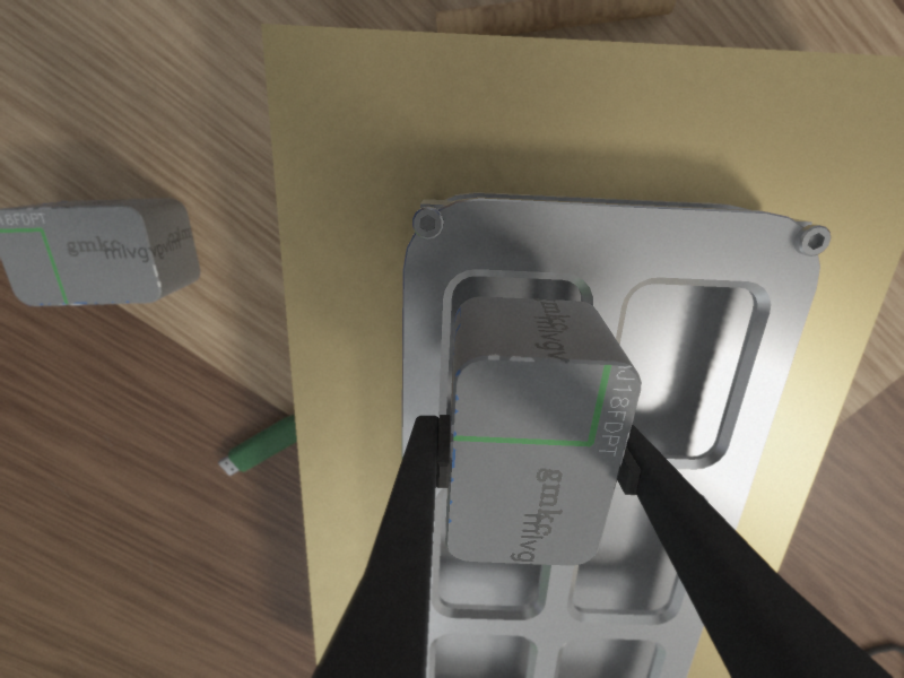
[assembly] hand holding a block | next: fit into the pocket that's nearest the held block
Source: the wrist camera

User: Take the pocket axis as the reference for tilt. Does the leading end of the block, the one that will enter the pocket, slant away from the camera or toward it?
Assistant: toward

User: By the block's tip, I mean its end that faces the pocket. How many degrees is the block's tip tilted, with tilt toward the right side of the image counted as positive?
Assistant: 2.1°

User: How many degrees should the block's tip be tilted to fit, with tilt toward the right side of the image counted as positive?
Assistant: -2.1°
